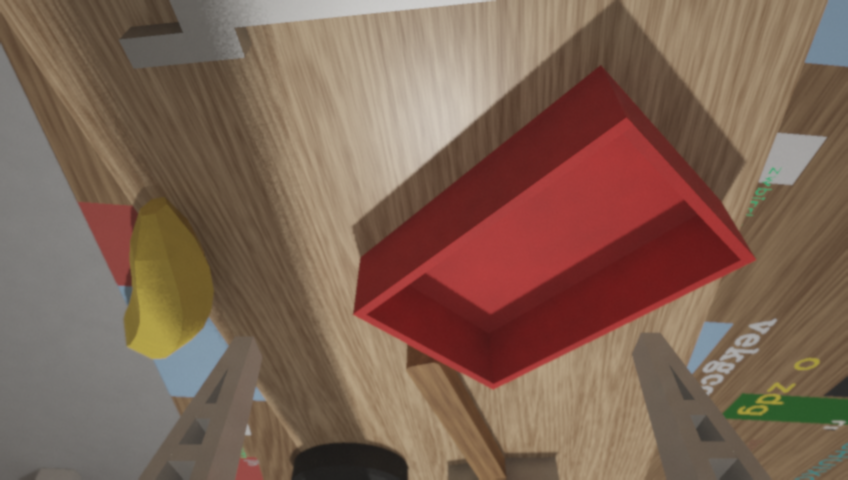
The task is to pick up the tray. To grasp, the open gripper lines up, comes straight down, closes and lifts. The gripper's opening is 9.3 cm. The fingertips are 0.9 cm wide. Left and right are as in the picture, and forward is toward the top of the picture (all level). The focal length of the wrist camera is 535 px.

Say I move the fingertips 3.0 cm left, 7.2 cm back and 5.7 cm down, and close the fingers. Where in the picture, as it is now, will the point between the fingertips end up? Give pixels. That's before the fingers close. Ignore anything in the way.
(364, 328)

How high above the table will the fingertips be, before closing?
4.0 cm

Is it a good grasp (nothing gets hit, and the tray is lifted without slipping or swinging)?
No

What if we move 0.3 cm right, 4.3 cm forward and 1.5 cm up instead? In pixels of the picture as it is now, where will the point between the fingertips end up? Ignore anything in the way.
(470, 275)

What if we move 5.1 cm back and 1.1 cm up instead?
(441, 473)

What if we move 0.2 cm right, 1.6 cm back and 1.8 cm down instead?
(449, 326)

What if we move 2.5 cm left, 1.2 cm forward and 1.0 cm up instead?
(335, 351)

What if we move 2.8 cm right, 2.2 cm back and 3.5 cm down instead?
(528, 294)

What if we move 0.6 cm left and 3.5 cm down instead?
(422, 244)

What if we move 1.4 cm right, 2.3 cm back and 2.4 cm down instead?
(486, 322)
